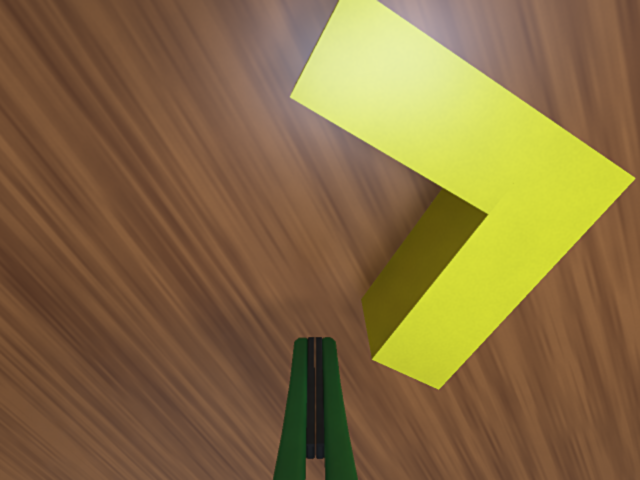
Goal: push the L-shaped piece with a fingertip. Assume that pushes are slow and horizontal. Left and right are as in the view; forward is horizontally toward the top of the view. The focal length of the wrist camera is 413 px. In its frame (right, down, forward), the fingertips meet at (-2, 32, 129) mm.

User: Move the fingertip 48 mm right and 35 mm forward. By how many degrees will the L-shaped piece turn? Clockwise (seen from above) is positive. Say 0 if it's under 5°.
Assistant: -22

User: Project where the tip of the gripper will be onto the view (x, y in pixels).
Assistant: (489, 239)

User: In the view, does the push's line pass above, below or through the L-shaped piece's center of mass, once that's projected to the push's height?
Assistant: Below it
